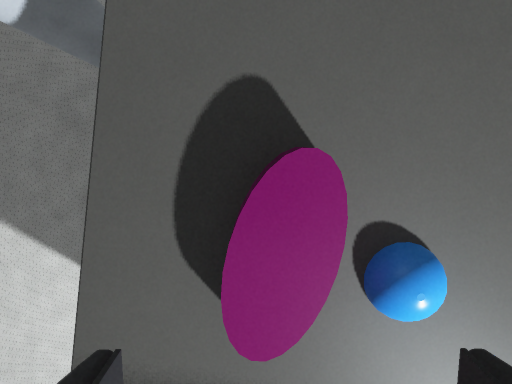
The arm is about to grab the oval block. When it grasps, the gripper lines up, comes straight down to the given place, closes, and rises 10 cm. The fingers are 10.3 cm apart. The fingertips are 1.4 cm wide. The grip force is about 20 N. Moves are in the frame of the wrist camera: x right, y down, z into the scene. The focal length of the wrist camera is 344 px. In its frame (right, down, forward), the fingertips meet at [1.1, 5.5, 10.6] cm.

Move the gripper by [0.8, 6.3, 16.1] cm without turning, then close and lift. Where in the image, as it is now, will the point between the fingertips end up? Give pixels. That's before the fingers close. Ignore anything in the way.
[279, 343]

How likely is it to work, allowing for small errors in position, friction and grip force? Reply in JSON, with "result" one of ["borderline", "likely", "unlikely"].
{"result": "unlikely"}

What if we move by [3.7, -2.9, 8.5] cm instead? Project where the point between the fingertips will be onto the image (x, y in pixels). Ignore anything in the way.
[342, 237]
